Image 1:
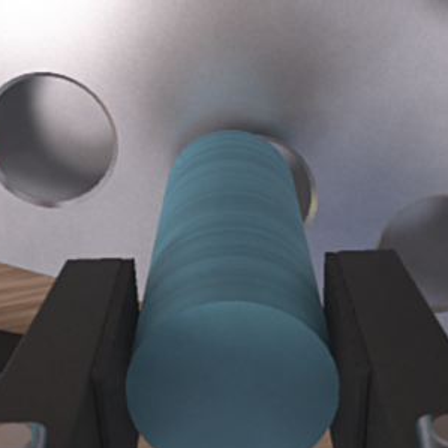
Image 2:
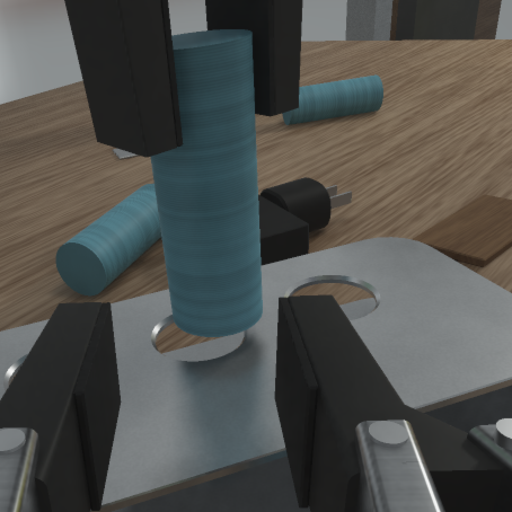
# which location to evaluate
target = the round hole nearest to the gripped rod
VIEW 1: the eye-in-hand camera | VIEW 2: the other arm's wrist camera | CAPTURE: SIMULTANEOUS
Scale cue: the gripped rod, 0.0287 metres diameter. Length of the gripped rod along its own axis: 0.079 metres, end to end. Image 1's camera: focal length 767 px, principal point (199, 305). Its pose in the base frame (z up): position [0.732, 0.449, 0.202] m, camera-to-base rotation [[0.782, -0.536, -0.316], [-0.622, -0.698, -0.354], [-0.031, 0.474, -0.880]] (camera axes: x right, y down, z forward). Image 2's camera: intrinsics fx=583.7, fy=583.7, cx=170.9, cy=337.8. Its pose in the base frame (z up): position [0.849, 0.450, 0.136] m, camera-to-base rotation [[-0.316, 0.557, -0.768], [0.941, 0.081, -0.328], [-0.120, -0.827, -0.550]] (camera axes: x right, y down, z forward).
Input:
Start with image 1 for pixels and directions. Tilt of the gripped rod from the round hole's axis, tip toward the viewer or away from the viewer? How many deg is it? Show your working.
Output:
Tip at (229, 193)
50 mm back along its center line: (230, 296)
If it were straight, that would be at (230, 296)
The difference has a component of 0.0 px toward the viewer
At about 5.31 px/mm, that's 0.0 / 5.31 = 0.0 mm
Its rear end leans asin(0.0 / 50) = 0° that way
Answer: 0°

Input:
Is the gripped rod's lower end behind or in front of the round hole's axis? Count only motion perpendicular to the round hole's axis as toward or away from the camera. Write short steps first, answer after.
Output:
Image 1: tip at (229, 193), round hole at (249, 201)
Image 2: tip at (217, 312), round hole at (198, 332)
Let g be the gap along the axis, d the offset away from image 1's camera, and s the offset to the right in image 1
s ≈ -4.4 mm
In image 1 it looks -2.1 mm out along the axis: 0.35 g + 0.94 d + 0.03 s = -2.1
In image 2 it looks 5.8 mm out along the axis: 0.84 g + 0.44 d - 0.32 s = 5.8
Solving: g = 7.9 mm, d = -5.0 mm
Answer: in front

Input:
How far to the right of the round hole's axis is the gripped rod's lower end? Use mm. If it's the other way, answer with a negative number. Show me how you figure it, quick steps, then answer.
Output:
Tip at (229, 193), round hole at (249, 201)
Gap along the axis ≈ 8.0 mm
Pushed straight in, it lands at (229, 181)
Its miss has a component of 19.0 px to the left
Scale that way ≈ 4.27 px/mm
Offset = 19.0 / 4.27 = 4.4 mm
Answer: -4.4

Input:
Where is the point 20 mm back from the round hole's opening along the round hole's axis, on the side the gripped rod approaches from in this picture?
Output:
(251, 234)

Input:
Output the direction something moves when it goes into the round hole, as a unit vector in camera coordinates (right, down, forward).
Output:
[0.03, -0.47, 0.88]

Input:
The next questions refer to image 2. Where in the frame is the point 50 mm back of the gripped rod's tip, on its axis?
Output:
(203, 155)

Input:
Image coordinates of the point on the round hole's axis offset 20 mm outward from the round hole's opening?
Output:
(192, 278)

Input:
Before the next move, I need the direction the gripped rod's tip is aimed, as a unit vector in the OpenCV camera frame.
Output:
[0.12, 0.83, 0.55]

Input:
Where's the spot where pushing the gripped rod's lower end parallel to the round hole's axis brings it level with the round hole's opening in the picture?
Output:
(219, 332)
